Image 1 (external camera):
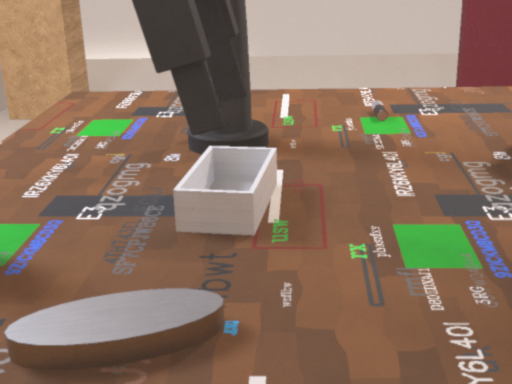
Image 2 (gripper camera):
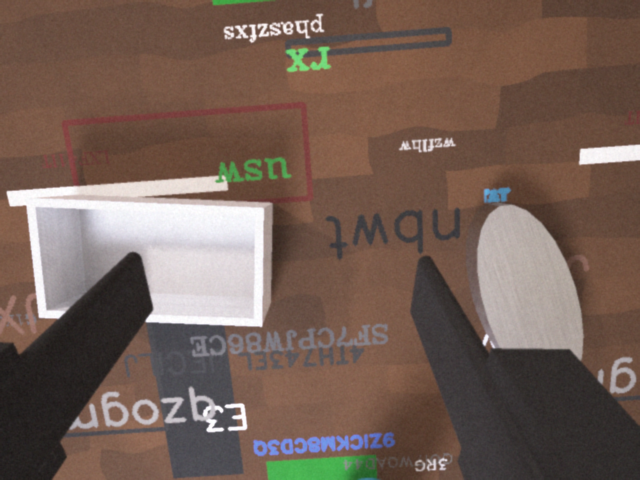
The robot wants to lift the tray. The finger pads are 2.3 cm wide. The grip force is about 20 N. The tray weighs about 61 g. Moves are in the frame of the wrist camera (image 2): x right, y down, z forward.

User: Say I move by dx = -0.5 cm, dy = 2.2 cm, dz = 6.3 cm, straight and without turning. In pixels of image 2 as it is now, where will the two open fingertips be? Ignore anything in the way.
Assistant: (199, 309) and (369, 312)

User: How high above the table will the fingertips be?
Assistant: 4.3 cm

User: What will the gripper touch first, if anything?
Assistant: Nothing

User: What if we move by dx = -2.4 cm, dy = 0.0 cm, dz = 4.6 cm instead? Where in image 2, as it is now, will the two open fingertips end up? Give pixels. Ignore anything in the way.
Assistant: (146, 269) and (333, 272)

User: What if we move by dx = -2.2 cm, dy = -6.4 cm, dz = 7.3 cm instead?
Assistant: (176, 145) and (336, 147)

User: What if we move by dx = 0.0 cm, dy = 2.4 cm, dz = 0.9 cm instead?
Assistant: (161, 348) and (406, 350)
